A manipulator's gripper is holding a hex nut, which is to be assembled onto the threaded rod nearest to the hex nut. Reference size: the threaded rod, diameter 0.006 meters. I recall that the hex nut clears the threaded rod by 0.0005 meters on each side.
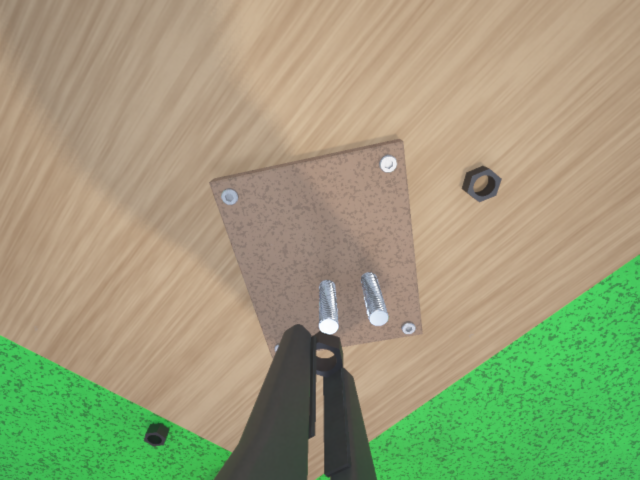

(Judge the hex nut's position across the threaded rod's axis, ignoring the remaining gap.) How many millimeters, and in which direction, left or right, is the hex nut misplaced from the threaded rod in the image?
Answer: 1.5 mm, left
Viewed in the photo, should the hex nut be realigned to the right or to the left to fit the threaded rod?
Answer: Right
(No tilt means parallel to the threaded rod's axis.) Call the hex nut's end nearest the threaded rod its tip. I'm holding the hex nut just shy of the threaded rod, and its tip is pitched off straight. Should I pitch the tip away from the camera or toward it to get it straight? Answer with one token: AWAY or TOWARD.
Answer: TOWARD
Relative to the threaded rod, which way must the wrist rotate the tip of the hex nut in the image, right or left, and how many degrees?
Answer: Left, 4 degrees
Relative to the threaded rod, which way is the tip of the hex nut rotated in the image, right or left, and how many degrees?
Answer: Right, 4 degrees
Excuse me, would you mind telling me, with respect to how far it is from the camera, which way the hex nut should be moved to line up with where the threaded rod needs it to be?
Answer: Farther from the camera
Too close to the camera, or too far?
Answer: Too close.
